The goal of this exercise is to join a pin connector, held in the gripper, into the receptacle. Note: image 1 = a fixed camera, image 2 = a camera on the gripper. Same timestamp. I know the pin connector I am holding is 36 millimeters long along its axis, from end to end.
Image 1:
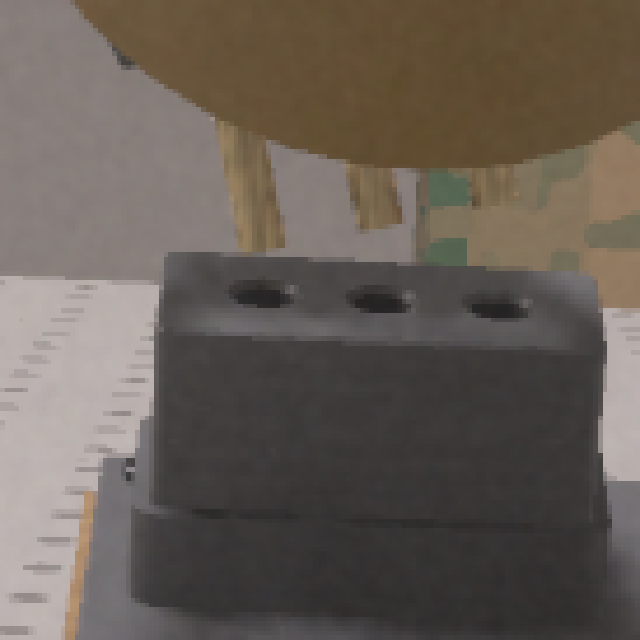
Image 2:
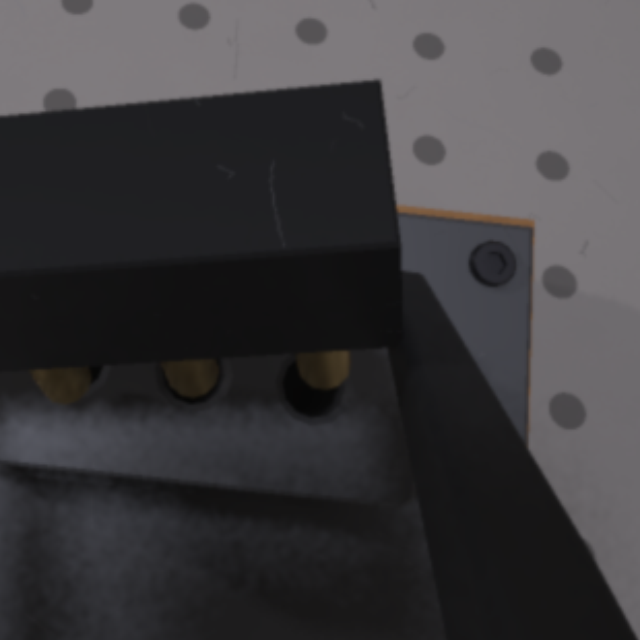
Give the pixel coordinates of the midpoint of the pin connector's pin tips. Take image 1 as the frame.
(380, 227)
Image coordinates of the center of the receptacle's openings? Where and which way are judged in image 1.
(382, 299)
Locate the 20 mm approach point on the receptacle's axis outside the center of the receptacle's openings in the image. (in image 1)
(393, 114)
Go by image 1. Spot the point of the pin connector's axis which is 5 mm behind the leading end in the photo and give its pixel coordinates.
(371, 178)
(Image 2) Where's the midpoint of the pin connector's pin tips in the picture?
(193, 372)
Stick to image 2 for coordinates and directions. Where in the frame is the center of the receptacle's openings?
(193, 372)
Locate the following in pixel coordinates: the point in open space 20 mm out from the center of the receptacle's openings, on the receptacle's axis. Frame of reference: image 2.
(210, 365)
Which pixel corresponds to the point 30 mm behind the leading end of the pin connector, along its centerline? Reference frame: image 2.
(131, 218)
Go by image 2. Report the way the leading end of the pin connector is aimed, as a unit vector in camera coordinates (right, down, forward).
[0.18, 0.55, 0.82]
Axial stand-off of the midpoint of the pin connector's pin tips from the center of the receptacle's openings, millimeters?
8.0 mm
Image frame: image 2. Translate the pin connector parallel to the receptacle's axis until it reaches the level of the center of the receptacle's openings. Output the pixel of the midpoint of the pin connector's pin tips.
(187, 374)
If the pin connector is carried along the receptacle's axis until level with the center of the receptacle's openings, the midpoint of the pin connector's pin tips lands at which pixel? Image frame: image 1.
(376, 300)
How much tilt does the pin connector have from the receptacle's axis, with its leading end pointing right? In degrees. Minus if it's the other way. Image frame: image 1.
14
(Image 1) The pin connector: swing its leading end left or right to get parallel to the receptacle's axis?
Left
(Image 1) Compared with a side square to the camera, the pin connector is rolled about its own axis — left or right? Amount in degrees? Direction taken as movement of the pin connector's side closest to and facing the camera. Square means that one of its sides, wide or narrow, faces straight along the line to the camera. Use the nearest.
Right, 6 degrees
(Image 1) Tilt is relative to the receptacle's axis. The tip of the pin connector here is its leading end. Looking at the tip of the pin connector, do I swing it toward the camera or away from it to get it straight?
Away
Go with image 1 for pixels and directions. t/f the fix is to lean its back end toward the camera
true
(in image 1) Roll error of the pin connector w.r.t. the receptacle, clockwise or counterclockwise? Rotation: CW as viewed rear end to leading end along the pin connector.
Counterclockwise
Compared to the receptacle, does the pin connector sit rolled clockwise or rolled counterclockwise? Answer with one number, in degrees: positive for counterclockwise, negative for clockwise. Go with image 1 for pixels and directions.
7
